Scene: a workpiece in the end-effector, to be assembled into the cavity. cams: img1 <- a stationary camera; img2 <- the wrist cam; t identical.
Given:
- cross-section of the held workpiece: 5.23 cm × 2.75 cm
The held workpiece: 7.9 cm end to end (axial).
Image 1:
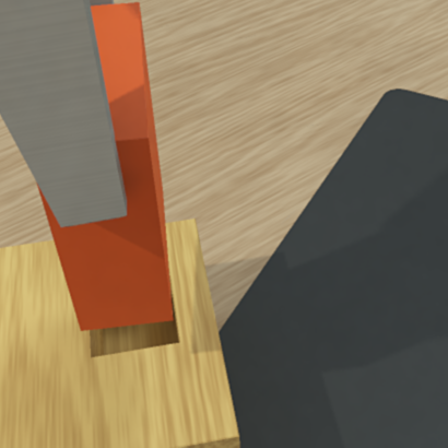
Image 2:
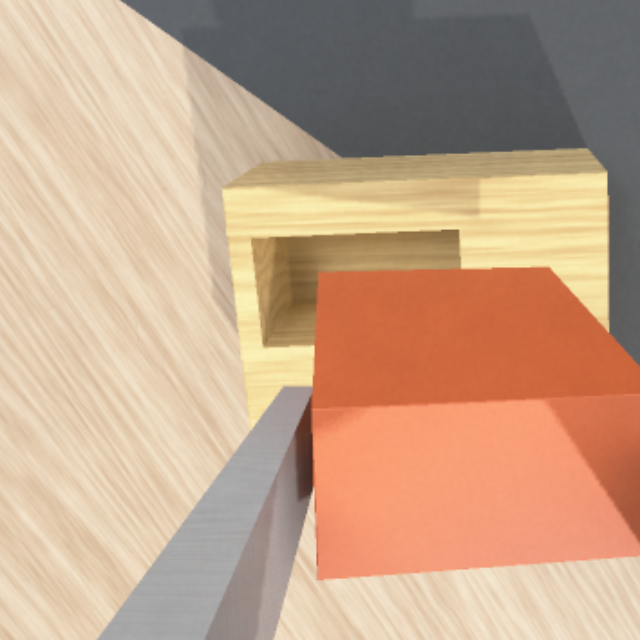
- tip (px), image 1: (124, 255)
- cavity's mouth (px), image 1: (130, 290)
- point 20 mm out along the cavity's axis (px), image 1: (123, 253)
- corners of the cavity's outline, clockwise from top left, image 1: (85, 245), (163, 233), (180, 342), (90, 357)
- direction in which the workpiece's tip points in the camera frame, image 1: [0.01, 0.68, 0.73]
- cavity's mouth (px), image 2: (359, 289)
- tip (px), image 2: (435, 327)
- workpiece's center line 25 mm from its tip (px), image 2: (448, 364)
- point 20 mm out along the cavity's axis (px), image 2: (349, 311)
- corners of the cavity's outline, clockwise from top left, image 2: (250, 238), (459, 229), (464, 339), (262, 347)
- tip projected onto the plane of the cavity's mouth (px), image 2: (442, 279)
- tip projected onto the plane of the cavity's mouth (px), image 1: (139, 337)

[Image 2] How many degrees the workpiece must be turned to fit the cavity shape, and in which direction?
3° counterclockwise

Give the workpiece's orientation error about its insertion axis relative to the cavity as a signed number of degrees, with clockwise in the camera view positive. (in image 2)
3°

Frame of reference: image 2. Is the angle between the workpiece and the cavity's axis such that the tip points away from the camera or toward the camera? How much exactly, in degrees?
away, 3 degrees

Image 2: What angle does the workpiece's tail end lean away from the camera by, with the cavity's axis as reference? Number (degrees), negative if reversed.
-3

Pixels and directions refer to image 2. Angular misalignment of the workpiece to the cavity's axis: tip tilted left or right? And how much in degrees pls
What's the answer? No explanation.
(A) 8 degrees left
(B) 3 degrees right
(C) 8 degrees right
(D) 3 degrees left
A

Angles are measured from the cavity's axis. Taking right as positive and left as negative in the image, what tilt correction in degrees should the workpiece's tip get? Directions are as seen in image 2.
8°

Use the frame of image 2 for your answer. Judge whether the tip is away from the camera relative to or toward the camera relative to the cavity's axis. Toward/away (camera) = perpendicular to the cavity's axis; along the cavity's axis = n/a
toward

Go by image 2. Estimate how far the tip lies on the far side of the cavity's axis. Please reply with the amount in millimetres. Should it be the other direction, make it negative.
-9.2

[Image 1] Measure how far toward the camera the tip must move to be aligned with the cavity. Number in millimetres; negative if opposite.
-22.7

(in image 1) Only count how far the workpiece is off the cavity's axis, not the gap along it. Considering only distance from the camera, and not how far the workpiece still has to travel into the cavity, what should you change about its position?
Move it farther from the camera
